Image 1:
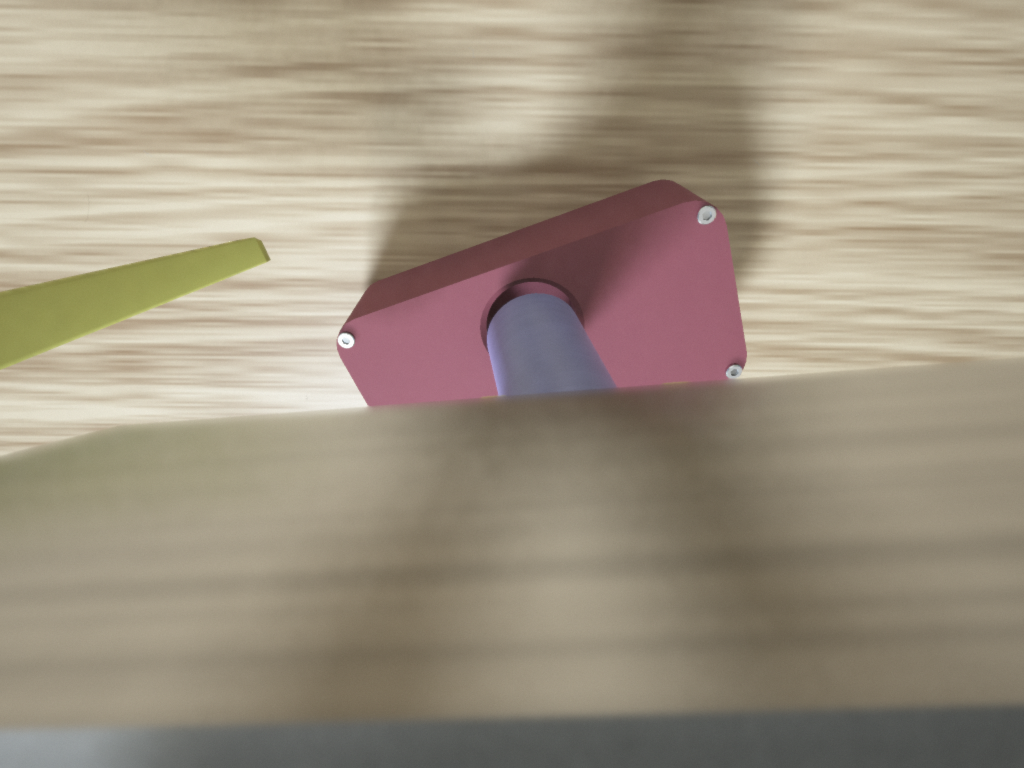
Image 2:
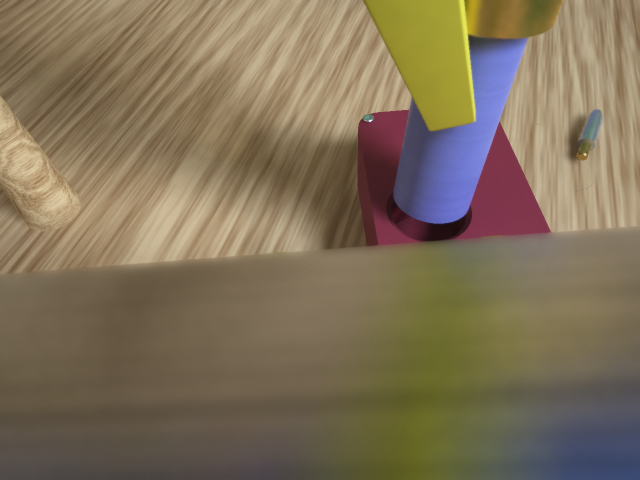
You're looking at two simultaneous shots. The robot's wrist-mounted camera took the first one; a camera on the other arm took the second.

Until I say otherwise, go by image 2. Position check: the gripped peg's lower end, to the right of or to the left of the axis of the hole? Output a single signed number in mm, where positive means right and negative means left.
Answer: 0.0
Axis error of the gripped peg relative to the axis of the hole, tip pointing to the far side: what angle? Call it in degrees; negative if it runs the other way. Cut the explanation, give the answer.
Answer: -8
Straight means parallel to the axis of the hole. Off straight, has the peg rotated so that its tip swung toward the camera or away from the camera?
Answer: Toward the camera
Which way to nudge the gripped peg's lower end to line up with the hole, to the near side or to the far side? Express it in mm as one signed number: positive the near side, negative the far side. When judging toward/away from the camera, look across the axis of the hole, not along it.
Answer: +0.2
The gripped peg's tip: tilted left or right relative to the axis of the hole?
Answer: Left
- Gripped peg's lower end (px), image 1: [533, 337]
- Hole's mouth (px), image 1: [532, 328]
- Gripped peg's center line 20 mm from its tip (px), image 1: [546, 369]
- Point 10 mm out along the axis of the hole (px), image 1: [533, 341]
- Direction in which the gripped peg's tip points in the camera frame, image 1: [-0.15, -0.53, 0.83]
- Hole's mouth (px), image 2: [428, 209]
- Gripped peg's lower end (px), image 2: [431, 197]
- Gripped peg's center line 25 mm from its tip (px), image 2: [445, 144]
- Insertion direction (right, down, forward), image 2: [0.05, 0.61, 0.79]
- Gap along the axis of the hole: 7.0 mm
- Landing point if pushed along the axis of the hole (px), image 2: [428, 209]
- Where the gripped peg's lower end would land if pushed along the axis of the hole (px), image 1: [532, 328]
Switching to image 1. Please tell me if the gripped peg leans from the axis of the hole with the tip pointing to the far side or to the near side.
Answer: Near side
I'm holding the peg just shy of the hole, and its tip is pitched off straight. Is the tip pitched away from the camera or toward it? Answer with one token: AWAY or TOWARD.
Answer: TOWARD
